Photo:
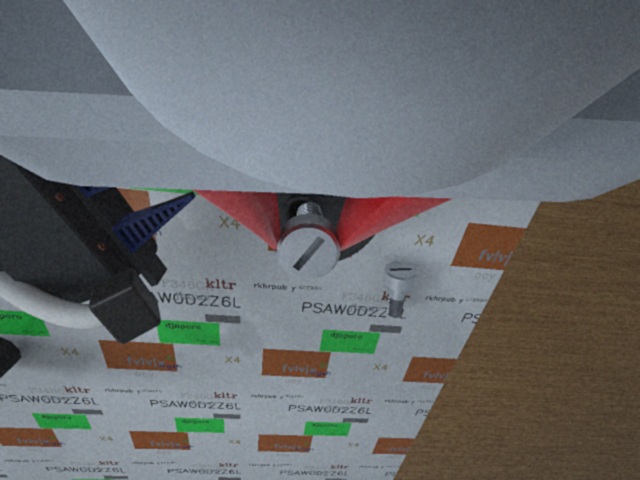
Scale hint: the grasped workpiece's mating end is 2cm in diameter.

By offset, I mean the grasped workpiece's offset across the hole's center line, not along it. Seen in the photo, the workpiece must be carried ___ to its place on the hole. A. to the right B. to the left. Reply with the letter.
B
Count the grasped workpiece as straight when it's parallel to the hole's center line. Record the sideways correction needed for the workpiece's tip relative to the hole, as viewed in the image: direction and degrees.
Left, 2°
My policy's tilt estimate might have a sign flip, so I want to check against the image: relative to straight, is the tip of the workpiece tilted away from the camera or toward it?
The tip is tilted away from the camera.
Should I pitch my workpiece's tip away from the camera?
No.
